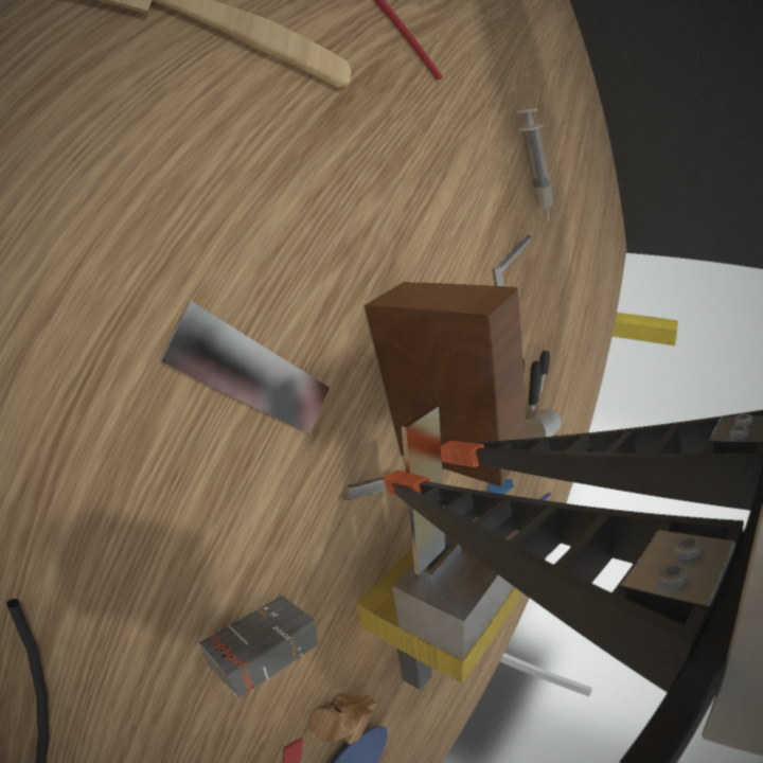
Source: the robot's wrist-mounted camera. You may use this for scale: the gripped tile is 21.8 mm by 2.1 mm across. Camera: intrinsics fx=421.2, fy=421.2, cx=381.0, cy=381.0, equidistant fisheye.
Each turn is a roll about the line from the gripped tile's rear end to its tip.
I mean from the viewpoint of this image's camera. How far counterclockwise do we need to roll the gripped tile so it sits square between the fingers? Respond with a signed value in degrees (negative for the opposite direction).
-14.0
